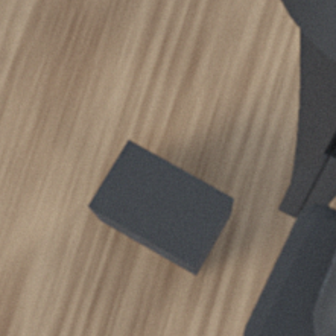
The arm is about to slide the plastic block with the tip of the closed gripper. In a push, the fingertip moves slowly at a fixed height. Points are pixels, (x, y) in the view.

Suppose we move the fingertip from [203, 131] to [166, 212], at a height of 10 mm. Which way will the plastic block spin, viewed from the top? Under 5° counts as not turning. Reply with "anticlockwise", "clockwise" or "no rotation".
no rotation
